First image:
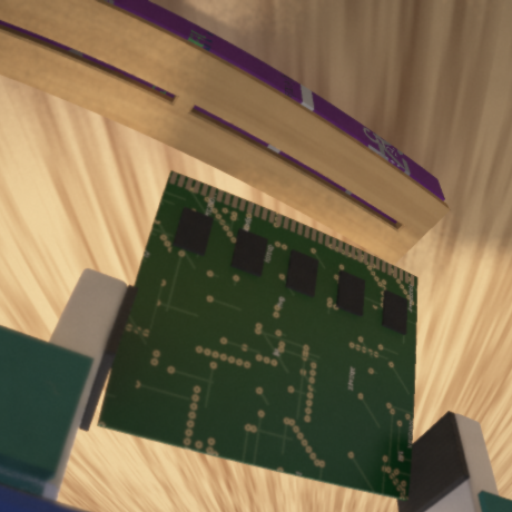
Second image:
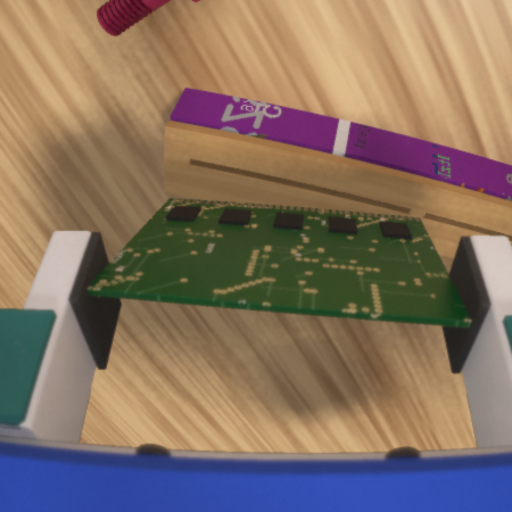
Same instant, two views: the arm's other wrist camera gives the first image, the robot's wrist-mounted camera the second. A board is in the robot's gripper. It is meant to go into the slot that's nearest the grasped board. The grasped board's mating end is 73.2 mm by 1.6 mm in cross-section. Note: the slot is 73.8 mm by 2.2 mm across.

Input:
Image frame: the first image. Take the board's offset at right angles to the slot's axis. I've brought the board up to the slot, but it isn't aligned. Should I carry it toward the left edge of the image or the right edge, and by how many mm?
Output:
The right edge, 5.1 mm

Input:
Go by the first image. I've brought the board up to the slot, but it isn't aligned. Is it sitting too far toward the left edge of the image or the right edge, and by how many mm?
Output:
The left edge, 5.1 mm

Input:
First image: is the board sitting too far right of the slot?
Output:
no

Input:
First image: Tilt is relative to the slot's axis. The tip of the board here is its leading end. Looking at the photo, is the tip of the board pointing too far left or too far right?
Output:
It's pointing too far right.

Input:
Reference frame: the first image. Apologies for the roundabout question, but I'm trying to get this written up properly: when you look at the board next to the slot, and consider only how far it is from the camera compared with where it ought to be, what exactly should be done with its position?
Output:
Move it closer to the camera

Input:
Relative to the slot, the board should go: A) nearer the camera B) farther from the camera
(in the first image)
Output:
A

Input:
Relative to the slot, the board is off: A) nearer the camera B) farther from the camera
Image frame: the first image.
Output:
B

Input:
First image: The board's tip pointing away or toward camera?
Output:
toward

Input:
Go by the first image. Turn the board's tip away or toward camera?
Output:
away

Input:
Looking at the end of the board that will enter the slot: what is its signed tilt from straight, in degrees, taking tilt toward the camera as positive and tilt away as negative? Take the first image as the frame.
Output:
13°

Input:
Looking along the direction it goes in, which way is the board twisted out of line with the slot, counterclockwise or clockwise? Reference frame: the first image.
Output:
It's twisted 8° counterclockwise out of line.

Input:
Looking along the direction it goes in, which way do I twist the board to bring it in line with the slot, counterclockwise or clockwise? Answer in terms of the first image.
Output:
Twist it 8° clockwise.
